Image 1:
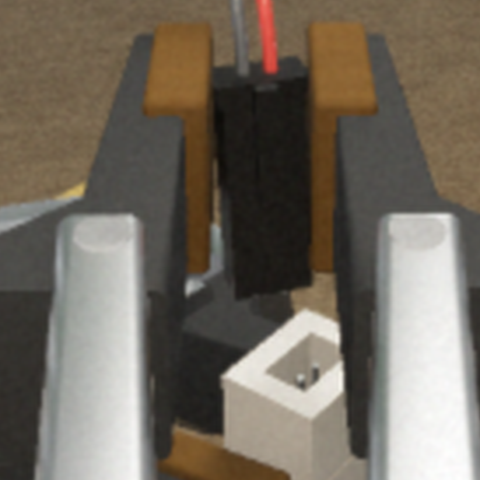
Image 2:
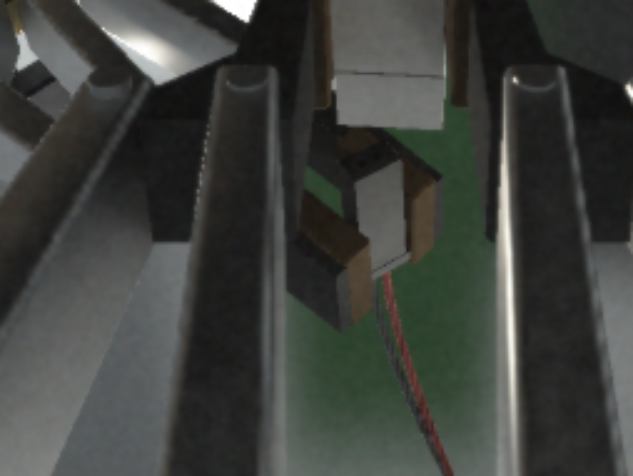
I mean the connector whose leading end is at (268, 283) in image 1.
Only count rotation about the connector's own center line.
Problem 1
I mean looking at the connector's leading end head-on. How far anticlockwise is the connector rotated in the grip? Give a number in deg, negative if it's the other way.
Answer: -15

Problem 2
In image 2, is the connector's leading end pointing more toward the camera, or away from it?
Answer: Toward

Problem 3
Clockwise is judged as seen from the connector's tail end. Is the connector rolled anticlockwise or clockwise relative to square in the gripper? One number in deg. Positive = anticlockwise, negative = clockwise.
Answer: 15

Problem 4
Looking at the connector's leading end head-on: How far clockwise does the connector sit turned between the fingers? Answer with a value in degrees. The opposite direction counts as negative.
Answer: 15
